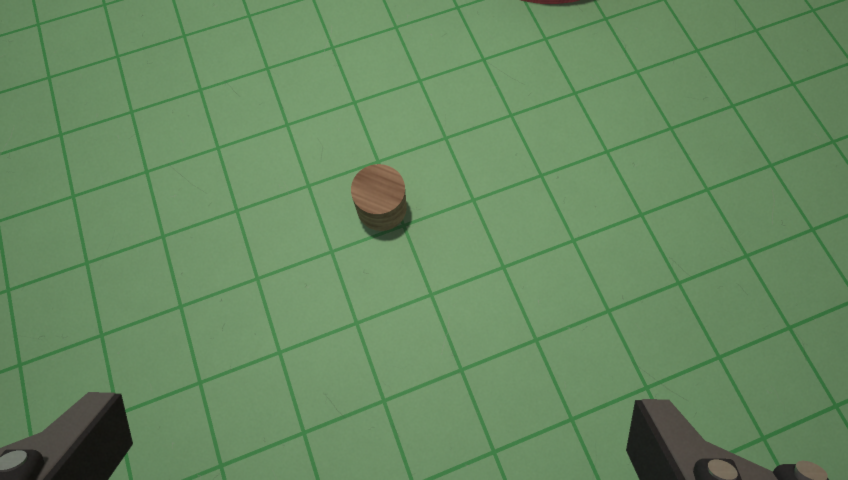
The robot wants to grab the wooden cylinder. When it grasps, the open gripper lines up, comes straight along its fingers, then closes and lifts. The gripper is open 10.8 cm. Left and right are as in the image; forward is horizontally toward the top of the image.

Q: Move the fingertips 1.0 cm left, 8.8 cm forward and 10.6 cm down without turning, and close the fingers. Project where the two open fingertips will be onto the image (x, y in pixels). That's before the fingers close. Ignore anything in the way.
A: (258, 212) and (500, 215)

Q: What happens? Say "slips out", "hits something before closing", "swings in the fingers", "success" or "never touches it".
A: success

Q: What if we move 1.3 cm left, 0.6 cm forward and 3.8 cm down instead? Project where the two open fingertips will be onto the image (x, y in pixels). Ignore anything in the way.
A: (154, 396) and (535, 400)

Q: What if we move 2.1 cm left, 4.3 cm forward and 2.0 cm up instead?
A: (14, 197) and (537, 203)
